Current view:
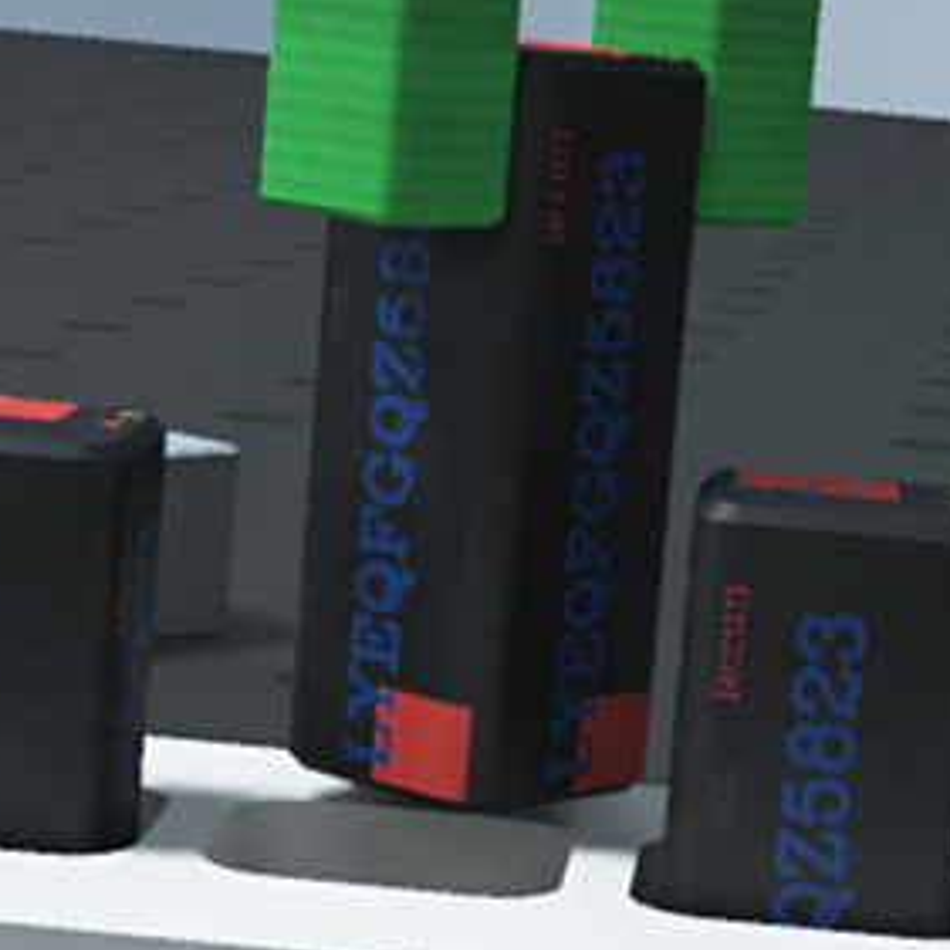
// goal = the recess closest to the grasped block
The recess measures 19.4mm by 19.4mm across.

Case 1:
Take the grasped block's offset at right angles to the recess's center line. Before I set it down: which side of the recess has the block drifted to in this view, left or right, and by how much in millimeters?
Right, 3.7 millimeters
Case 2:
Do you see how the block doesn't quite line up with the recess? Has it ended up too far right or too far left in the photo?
It's ended up too far right.
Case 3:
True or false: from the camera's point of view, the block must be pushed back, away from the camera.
False
